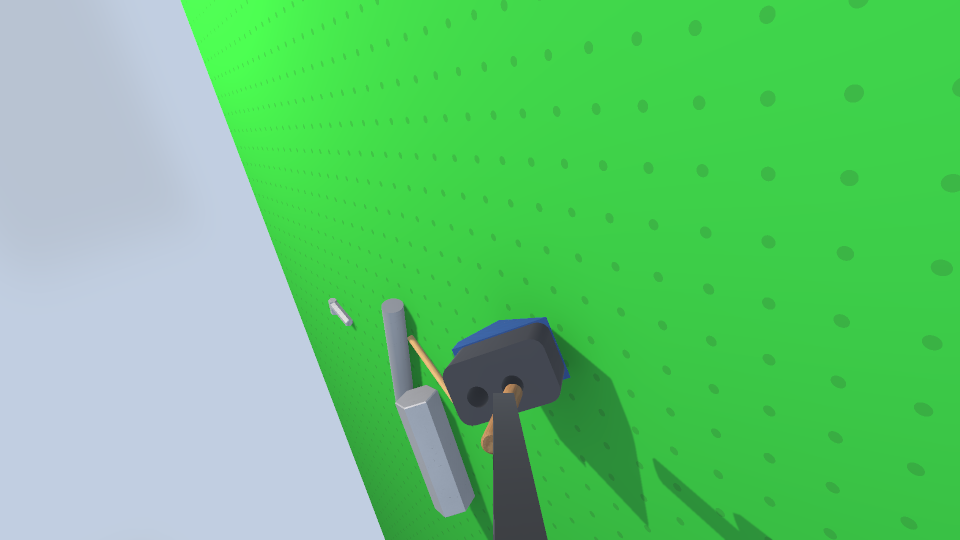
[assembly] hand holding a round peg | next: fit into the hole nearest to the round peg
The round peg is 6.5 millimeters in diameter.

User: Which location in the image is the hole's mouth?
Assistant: [512, 386]
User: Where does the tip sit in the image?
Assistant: [513, 392]
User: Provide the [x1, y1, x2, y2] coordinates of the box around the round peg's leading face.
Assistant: [506, 385, 520, 399]
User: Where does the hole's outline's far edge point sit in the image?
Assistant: [508, 395]
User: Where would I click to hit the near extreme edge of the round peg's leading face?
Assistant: [516, 385]
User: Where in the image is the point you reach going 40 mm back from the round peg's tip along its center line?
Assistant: [493, 439]
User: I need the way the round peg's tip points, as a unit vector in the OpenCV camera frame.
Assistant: [0.19, -0.13, 0.97]
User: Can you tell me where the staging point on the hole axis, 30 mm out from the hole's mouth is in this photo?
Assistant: [497, 423]
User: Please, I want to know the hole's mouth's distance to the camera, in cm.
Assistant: 20.1 cm
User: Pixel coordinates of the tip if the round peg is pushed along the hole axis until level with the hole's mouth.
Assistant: [516, 383]
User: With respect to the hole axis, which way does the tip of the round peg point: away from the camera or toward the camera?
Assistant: away
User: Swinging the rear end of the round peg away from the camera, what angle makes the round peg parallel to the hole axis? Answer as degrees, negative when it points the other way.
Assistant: +4
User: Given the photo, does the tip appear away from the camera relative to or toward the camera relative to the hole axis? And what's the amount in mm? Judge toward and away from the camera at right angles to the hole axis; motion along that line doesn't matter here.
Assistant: toward, 1.6 mm
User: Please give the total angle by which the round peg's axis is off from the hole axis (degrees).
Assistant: 4°
